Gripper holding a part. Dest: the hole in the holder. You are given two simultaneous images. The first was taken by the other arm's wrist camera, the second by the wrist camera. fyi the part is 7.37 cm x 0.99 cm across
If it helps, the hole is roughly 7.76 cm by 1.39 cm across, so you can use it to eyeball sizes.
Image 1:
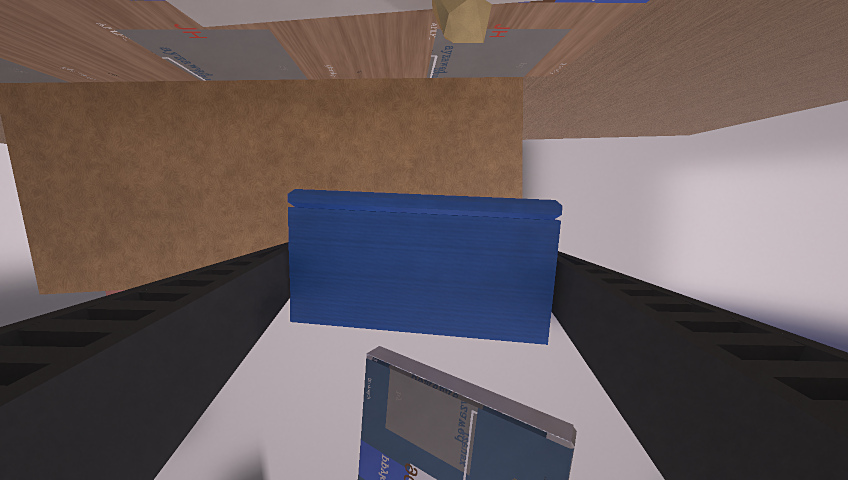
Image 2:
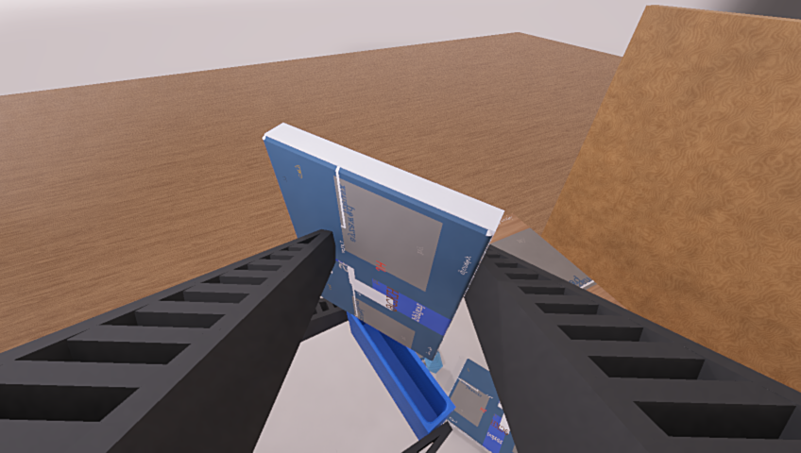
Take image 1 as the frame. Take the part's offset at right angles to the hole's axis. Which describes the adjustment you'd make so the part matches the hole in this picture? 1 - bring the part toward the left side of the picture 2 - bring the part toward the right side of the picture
1
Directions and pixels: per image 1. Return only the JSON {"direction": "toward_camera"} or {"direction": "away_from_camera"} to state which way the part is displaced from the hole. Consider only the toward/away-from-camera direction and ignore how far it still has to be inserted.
{"direction": "toward_camera"}
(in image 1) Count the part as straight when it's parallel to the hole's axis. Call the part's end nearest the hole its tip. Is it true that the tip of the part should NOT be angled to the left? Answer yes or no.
no
